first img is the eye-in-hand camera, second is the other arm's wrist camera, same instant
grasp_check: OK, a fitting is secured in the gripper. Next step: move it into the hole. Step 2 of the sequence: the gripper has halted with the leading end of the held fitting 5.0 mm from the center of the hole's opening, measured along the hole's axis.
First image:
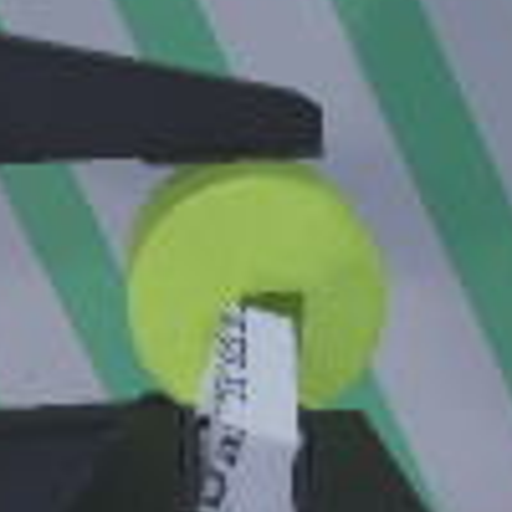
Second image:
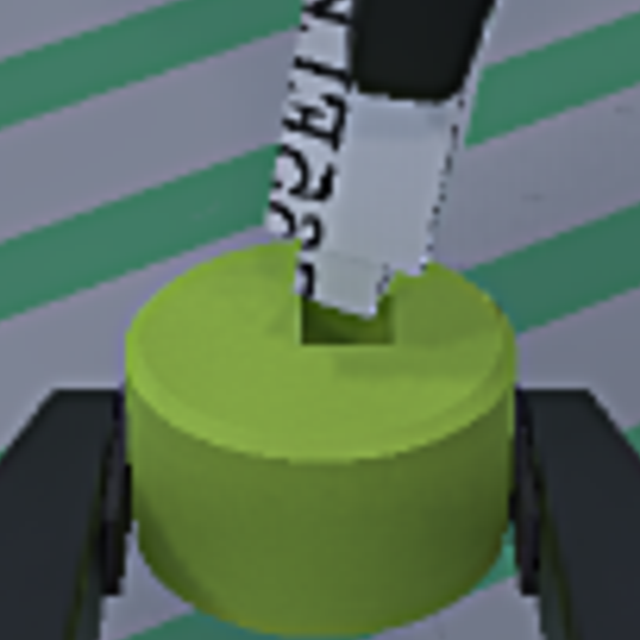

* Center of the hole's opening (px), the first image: [272, 322]
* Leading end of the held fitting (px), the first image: [245, 335]
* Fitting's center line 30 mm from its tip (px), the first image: [244, 484]
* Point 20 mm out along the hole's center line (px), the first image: [294, 382]
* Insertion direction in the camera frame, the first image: [-0.09, -0.30, 0.95]
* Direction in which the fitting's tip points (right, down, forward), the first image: [0.00, -0.44, 0.90]
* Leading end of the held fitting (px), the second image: [344, 284]
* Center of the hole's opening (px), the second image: [345, 320]
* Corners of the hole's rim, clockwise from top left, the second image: [299, 295], [391, 295], [393, 345], [299, 345]
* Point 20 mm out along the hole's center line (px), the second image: [347, 60]
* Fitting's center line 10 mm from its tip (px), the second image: [369, 162]
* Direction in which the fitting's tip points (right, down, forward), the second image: [-0.15, 0.77, 0.62]
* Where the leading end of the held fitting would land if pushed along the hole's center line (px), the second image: [343, 346]
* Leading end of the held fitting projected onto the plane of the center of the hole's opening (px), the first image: [240, 321]
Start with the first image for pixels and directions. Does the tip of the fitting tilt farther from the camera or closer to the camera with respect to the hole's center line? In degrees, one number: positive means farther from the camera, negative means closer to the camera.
-7
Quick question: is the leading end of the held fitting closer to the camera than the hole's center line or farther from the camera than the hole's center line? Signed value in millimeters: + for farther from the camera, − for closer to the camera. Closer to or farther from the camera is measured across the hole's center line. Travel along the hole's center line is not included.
-1.2
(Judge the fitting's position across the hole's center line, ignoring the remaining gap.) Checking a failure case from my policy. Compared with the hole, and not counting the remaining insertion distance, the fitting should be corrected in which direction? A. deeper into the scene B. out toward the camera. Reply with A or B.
A
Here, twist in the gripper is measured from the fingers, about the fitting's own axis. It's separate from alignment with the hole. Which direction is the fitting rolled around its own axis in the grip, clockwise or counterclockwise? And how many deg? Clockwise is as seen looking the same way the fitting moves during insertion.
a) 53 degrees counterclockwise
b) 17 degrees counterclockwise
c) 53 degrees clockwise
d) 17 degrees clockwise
d
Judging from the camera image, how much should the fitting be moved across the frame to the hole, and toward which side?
3.2 mm toward the right
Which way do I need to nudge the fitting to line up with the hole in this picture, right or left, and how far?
Right, 3.2 mm
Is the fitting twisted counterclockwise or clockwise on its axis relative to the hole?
Clockwise
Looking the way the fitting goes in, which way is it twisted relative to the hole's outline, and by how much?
Clockwise, 17°
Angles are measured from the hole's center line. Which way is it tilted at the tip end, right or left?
right
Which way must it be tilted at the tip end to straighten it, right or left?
left
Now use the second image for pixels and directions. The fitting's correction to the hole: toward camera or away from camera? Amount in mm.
Away from camera, 3.4 mm.
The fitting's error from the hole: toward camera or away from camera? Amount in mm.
Toward camera, 3.4 mm.
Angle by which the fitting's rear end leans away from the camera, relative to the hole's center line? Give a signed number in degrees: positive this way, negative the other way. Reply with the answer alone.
-5
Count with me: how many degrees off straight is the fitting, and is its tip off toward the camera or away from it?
5 degrees, away from the camera.
